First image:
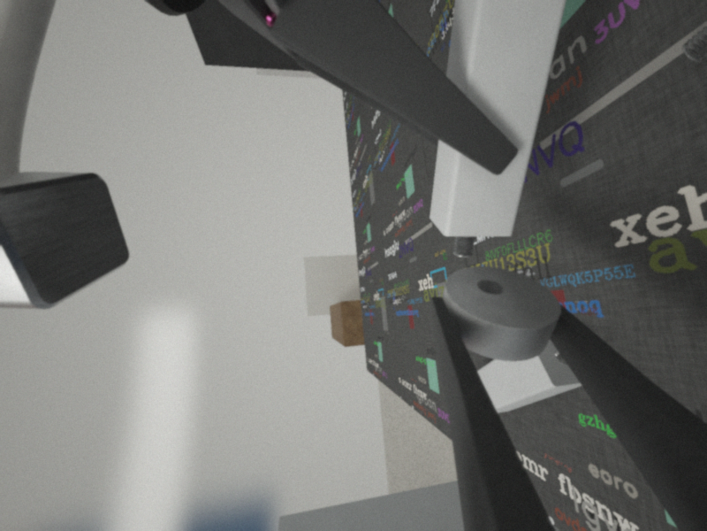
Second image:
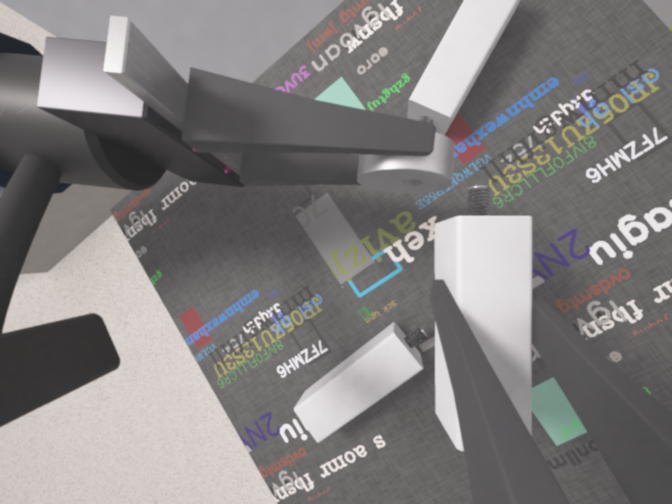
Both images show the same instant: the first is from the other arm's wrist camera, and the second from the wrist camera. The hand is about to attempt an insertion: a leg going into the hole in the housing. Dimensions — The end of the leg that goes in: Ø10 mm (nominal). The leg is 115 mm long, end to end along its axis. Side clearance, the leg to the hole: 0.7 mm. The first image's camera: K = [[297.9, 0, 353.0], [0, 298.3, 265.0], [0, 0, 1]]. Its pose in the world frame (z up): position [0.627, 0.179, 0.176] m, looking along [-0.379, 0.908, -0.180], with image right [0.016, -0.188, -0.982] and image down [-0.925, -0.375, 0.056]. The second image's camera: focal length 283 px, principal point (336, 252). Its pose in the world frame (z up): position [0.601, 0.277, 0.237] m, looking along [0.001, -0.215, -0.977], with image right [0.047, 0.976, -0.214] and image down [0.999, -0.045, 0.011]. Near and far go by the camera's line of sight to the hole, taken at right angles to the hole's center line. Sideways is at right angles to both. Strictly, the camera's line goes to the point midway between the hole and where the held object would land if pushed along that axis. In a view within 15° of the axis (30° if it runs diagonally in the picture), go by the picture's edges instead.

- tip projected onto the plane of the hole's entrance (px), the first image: (462, 254)
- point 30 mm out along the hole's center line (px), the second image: (407, 243)
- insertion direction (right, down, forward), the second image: [0.10, -1.00, 0.01]
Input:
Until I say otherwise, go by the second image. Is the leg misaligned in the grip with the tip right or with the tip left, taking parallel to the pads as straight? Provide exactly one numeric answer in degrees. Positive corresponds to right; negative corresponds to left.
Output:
0.0
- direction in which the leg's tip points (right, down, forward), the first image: [0.00, 0.90, 0.43]
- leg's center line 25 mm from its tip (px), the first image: (470, 208)
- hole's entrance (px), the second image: (412, 182)
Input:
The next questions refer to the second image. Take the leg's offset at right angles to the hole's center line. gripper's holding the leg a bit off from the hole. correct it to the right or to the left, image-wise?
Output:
to the left
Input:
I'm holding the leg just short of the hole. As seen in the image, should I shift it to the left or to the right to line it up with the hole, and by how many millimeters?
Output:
To the left, 29.9 mm
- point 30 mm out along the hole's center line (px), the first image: (507, 224)
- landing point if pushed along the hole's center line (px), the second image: (478, 186)
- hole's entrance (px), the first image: (490, 287)
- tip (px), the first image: (462, 253)
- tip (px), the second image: (477, 187)
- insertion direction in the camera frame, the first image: [0.00, 0.86, 0.51]
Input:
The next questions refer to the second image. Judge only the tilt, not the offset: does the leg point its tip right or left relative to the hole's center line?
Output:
left
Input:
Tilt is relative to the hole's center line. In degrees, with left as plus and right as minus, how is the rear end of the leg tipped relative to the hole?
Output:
-4.9°
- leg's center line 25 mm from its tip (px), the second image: (478, 240)
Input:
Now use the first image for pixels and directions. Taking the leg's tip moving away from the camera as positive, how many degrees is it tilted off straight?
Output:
-4.6°
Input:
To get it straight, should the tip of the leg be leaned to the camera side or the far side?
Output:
Lean it 4.6° to the far side.
